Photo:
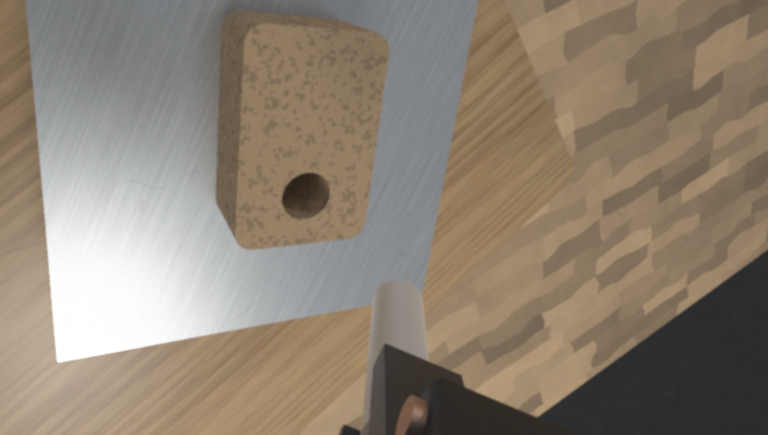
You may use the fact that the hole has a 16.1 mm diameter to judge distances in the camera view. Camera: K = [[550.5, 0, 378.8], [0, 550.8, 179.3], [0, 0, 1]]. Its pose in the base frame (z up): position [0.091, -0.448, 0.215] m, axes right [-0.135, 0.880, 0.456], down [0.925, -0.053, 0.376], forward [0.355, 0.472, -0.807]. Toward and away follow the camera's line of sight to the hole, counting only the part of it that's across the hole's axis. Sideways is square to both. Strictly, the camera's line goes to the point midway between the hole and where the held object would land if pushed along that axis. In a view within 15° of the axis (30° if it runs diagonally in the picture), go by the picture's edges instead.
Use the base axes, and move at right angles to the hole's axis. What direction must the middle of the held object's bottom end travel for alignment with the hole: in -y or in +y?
-y

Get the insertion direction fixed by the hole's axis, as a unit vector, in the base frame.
[0.00, 0.00, -1.00]

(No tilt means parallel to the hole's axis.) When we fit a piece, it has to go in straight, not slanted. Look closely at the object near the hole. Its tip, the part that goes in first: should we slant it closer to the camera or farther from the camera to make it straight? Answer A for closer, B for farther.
A

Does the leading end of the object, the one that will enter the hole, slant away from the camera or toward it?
away

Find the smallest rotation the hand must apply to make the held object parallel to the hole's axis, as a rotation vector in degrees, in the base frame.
[-30, 7, 0]

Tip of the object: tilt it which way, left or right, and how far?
17° to the left

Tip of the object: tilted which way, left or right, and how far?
17° to the right

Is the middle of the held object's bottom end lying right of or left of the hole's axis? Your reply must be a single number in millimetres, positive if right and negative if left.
0

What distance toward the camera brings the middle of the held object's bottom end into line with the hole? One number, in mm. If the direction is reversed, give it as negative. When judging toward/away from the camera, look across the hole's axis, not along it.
+13

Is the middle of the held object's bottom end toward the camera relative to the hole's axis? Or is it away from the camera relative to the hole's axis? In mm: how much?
away, 13 mm
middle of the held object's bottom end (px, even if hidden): [397, 300]
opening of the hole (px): [306, 196]
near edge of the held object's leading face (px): [387, 284]
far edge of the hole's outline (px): [320, 212]
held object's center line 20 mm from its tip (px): [397, 341]
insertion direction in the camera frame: [-0.46, -0.38, 0.81]
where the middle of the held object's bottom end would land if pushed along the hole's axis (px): [328, 221]
